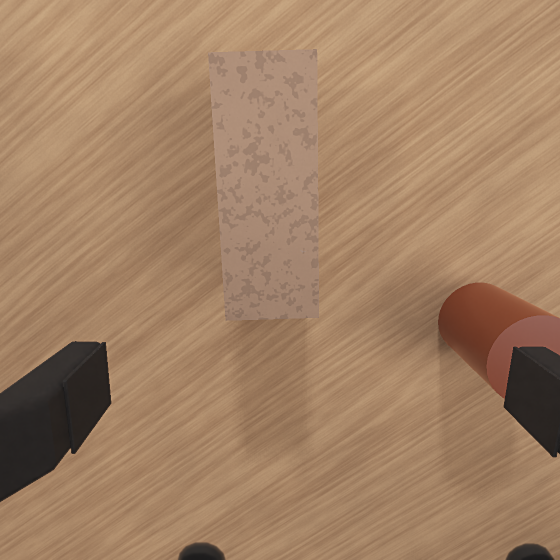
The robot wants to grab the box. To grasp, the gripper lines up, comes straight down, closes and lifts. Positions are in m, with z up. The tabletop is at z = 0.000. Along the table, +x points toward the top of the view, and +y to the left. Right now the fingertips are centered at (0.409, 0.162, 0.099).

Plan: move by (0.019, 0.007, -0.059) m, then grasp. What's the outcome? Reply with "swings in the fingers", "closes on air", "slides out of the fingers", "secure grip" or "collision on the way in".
secure grip

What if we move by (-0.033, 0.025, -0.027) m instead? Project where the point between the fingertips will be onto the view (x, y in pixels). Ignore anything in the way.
(231, 426)
